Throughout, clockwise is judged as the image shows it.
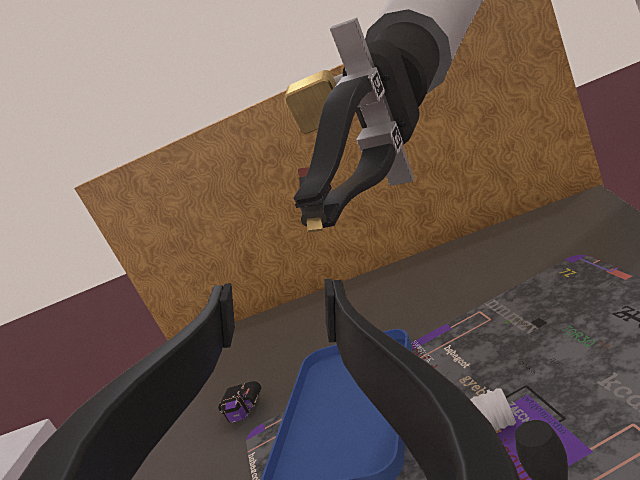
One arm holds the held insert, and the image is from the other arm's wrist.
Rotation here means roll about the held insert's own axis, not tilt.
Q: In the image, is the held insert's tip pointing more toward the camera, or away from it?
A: toward
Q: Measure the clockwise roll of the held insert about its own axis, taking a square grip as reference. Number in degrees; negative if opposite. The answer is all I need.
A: +17.5
